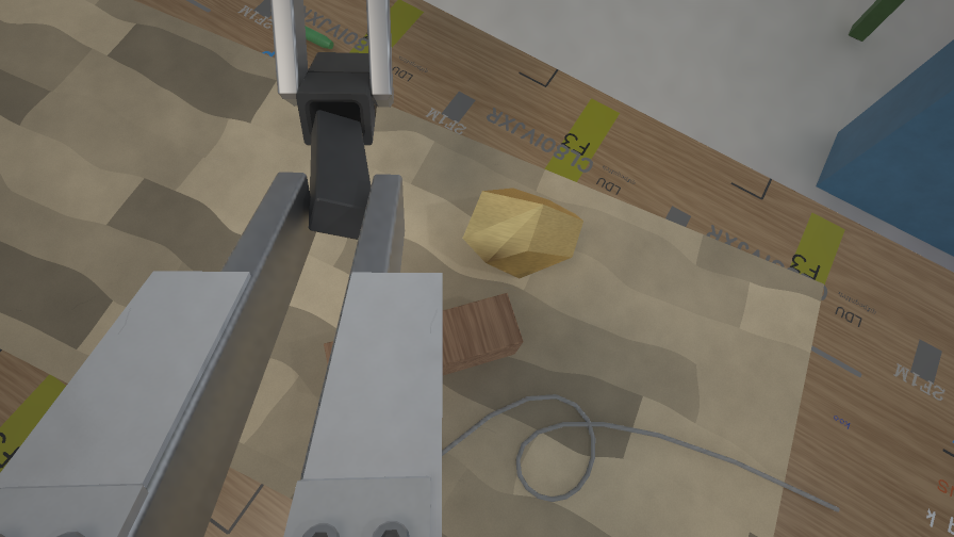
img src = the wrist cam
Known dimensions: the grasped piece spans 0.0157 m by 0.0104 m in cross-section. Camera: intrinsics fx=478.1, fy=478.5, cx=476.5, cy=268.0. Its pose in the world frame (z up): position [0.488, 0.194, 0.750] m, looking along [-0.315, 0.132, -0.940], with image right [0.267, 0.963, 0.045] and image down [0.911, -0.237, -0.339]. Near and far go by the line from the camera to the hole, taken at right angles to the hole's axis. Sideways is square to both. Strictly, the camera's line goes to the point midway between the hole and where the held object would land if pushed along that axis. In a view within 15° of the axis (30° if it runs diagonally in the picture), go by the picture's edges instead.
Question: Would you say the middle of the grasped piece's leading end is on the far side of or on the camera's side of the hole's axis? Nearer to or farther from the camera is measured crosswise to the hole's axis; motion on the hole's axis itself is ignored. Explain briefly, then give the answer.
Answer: Tip at (336, 128), hole at (335, 120)
Gap along the axis ≈ 3.5 mm
Pushed straight in, it lands at (337, 124)
Its miss has a component of 3.9 px away from the camera
Scale that way ≈ 2.56 px/mm
Offset = 3.9 / 2.56 = 1.5 mm
=> Far side

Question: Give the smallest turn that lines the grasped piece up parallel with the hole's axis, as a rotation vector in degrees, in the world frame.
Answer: [4, -1, -6]

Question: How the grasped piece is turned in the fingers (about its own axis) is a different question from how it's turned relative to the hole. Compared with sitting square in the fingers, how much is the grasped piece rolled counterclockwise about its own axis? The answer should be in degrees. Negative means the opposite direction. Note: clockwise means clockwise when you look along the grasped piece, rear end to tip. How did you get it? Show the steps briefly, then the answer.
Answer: Across its tip, its midline runs from (315, 122) to (356, 134)
Square in the fingers, that would run from (315, 129) to (356, 127)
So it's rolled about 20° clockwise
=> -20

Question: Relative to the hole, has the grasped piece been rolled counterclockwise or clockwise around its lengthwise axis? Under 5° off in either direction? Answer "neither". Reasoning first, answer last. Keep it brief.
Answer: Across its tip, its midline runs from (315, 122) to (356, 134)
Matched to the hole, that would run from (315, 129) to (356, 127)
So it's rolled about 20° clockwise
=> Clockwise

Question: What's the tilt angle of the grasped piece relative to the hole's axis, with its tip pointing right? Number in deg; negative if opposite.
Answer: -7

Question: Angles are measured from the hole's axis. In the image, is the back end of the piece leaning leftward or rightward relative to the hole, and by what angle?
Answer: Rightward, 7°

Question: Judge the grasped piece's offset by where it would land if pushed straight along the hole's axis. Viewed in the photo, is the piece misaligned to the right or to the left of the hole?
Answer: Right

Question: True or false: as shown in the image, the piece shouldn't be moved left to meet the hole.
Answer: False

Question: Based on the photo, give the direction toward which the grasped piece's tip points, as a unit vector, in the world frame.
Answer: [-0.86, 0.01, -0.51]
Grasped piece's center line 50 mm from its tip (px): (340, 197)
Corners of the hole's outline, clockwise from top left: (307, 102), (358, 103), (362, 136), (313, 136)
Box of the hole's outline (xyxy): [307, 102, 362, 136]
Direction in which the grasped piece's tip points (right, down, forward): [-0.25, -0.61, 0.75]
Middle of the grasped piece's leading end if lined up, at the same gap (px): (334, 123)
